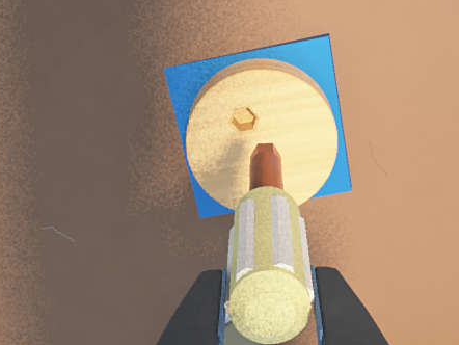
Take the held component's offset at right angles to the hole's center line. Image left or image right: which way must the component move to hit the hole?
Image left
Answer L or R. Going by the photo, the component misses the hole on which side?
R
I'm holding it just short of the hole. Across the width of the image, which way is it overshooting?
To the right.
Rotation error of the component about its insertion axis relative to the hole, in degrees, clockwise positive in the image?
+9
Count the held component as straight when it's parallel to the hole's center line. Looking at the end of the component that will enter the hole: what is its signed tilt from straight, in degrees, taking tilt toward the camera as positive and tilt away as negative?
-3°
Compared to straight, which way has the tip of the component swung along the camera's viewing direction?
Away from the camera
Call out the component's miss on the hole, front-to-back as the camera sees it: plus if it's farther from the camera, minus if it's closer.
-14.0 mm
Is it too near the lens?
Yes
